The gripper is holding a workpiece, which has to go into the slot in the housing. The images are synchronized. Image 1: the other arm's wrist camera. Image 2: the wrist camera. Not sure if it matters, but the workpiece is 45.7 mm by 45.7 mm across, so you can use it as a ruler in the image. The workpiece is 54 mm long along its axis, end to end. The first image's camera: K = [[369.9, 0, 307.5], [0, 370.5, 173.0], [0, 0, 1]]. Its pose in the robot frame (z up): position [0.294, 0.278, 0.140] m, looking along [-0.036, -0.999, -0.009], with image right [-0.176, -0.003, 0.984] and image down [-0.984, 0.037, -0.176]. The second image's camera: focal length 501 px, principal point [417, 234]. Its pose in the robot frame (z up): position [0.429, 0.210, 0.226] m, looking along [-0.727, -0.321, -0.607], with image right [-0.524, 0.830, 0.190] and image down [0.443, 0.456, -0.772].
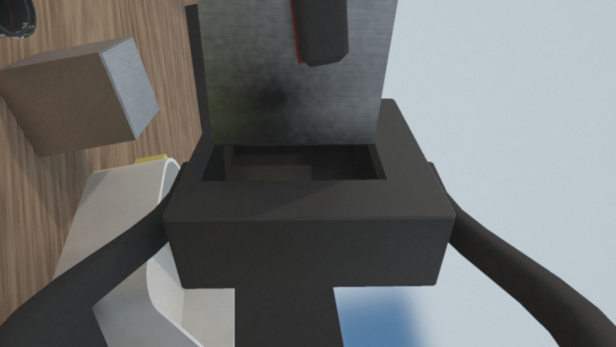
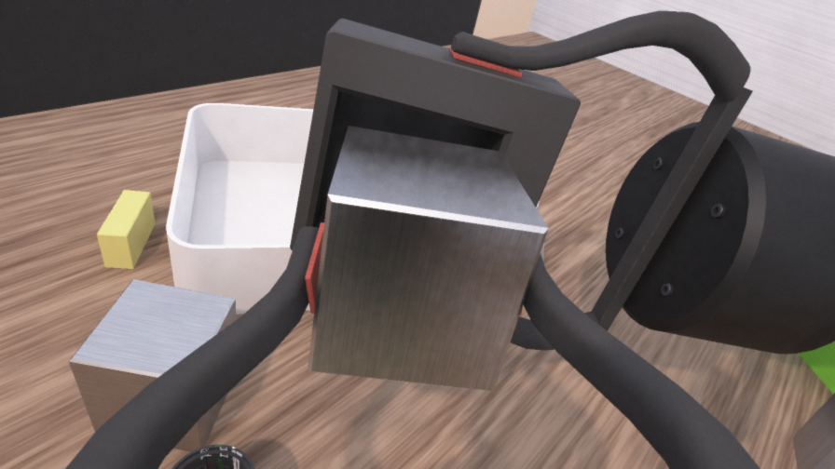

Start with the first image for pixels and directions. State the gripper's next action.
Tilt the workpiece's rear end 2.9 degrees to the left, pivoting on its leading end. Turn it 4.6 degrees clockwise, as seen from its rear end. Shift the workpiece 3.2 mm away from the viewer. Then slide it straight in.
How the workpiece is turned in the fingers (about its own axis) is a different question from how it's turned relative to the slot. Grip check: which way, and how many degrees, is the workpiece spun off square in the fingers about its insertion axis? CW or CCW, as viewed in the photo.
CW 10.2°
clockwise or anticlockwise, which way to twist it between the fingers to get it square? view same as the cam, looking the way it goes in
anticlockwise
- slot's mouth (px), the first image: [291, 134]
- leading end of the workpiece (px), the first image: [290, 112]
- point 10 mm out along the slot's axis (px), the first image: [290, 108]
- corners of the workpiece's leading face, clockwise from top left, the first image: [229, 87], [343, 89], [369, 145], [217, 145]
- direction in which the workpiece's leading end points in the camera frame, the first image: [-0.05, 0.83, 0.56]
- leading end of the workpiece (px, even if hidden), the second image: [411, 207]
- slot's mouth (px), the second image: [402, 192]
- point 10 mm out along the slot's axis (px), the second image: [402, 205]
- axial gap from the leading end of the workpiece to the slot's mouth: 9.8 mm
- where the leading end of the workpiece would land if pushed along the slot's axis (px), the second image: [411, 194]
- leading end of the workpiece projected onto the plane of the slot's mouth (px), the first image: [291, 138]
